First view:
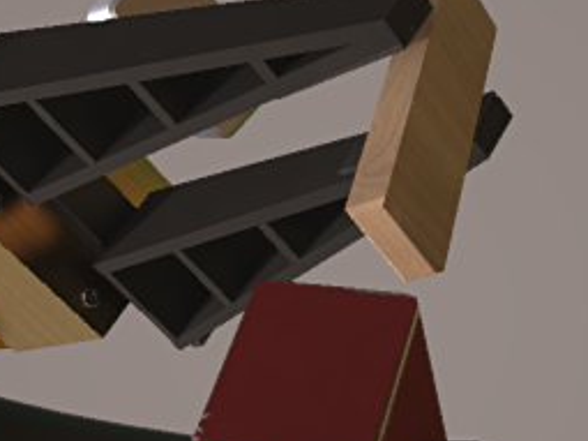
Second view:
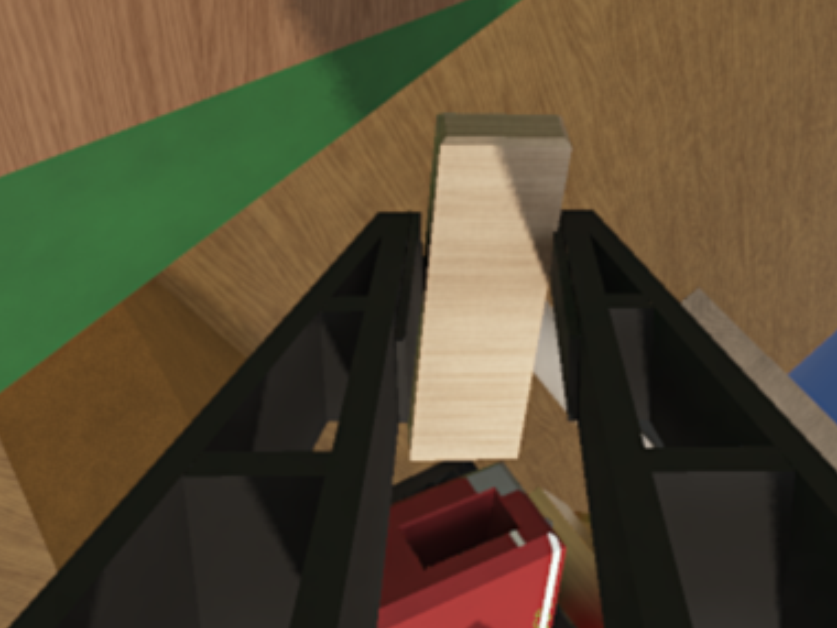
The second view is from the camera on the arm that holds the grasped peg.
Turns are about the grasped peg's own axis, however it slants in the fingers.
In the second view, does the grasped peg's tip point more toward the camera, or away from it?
away

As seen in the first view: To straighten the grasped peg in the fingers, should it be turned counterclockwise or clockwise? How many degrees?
counterclockwise, 6°

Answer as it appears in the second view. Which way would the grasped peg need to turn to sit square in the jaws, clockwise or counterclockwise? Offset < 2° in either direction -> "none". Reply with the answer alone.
clockwise
